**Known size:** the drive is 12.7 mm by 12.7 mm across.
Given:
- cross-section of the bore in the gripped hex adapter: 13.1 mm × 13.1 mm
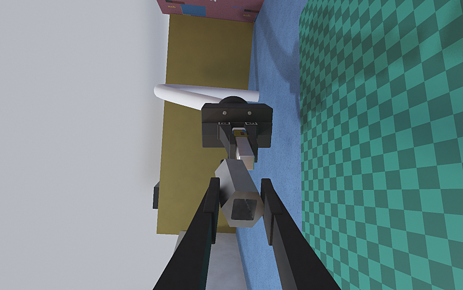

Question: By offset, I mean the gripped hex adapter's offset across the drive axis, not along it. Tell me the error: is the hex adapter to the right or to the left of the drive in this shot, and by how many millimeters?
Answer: To the left, 12.9 millimeters

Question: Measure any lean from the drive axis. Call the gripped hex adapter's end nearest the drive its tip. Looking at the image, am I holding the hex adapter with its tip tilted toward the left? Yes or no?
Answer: Yes

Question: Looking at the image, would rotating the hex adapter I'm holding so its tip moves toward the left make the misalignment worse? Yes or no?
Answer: Yes

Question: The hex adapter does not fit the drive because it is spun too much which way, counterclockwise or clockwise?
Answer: clockwise

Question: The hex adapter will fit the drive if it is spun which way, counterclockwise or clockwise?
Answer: counterclockwise

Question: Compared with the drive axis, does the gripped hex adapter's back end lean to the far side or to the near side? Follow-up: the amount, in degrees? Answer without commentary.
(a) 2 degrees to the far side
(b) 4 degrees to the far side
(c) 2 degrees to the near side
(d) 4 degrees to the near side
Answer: a

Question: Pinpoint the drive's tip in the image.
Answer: (246,163)

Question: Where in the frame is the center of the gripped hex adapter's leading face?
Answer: (231,172)

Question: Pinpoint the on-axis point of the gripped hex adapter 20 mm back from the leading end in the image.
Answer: (235,185)

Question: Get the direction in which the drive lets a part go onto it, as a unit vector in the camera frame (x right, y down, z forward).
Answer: [-0.02, -0.26, 0.96]

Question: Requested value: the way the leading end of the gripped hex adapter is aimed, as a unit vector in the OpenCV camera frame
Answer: [-0.12, -0.27, 0.95]

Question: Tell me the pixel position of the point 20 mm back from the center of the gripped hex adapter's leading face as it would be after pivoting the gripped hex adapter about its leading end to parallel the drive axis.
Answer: (232,184)

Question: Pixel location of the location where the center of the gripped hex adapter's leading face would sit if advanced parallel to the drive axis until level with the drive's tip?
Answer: (231,165)
